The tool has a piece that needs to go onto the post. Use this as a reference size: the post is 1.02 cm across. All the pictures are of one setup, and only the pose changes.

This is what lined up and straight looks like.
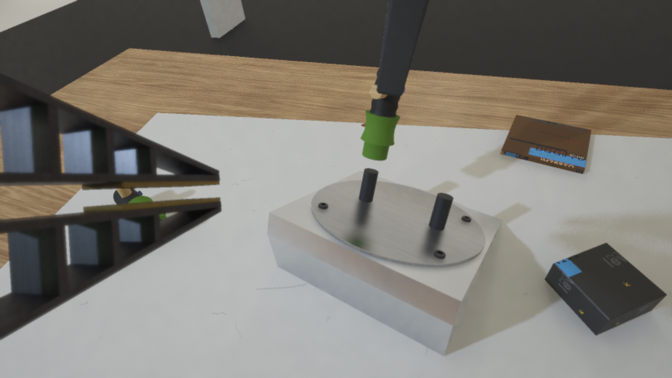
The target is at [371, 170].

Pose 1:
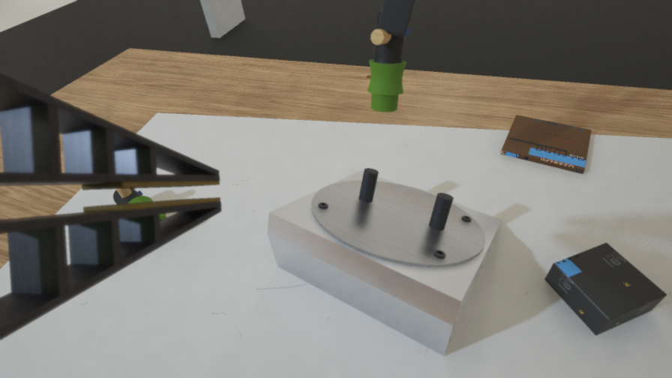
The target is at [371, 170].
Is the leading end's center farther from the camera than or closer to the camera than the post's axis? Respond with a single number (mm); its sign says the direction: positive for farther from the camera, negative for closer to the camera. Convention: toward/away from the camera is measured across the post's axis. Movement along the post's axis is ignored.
0.4
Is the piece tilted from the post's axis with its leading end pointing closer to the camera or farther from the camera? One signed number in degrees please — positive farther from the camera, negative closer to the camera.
5
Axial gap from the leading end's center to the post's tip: 43.2 mm

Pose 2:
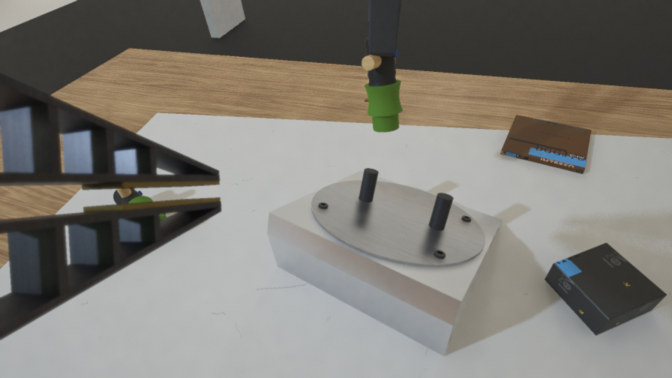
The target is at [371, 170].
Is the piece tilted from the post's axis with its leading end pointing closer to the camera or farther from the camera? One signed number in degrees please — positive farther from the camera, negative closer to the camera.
5
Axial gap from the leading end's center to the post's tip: 30.6 mm

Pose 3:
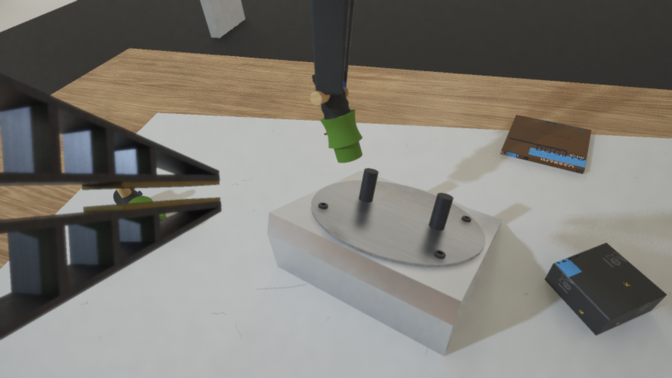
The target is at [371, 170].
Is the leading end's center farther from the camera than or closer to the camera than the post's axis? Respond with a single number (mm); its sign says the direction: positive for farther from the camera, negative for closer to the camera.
-11.2
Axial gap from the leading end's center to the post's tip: 9.6 mm

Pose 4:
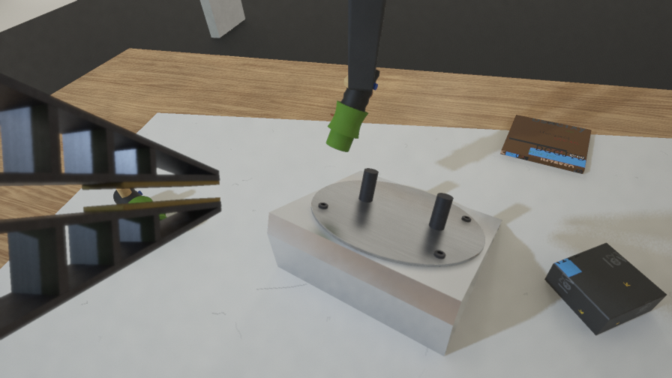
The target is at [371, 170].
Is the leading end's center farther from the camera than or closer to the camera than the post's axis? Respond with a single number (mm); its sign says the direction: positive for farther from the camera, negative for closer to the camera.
3.9
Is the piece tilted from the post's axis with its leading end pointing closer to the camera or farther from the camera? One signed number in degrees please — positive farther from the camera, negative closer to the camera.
-6
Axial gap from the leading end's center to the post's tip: 11.1 mm

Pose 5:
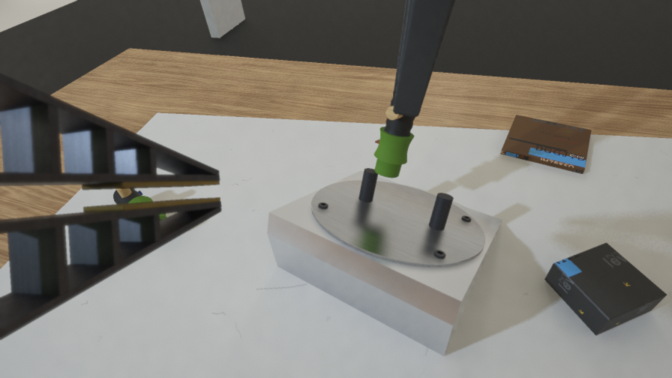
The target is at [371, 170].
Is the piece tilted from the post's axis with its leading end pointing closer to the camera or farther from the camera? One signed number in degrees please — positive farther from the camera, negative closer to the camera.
3
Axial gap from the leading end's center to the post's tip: 0.6 mm

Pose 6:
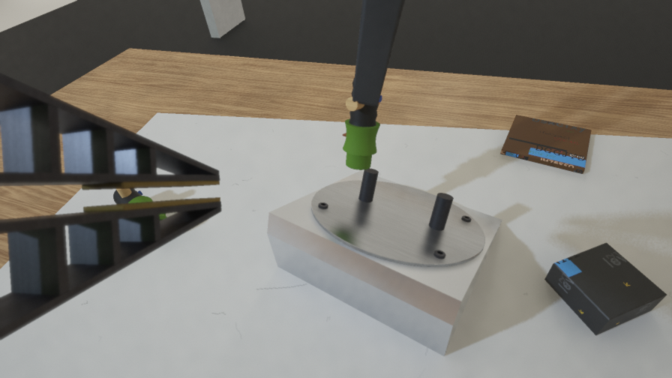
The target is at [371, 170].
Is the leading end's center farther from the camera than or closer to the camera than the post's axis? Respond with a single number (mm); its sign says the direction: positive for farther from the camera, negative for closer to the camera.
-4.6
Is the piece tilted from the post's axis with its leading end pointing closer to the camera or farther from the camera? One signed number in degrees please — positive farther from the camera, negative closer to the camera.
4
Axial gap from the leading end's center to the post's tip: 3.7 mm

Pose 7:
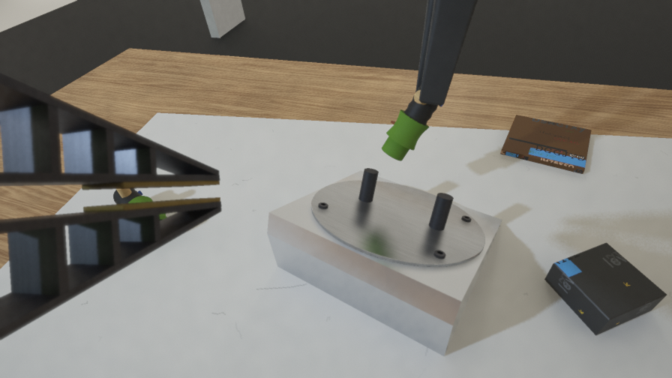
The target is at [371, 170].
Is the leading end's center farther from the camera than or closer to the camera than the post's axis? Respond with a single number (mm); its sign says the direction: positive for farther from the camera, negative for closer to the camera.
12.6
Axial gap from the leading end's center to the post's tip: 10.8 mm
